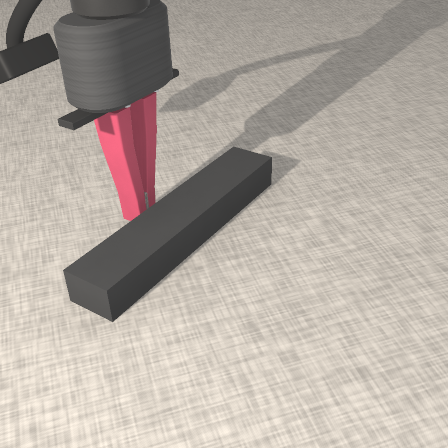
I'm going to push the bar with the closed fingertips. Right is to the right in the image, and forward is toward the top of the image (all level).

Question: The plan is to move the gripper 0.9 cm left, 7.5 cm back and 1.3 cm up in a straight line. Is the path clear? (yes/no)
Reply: no
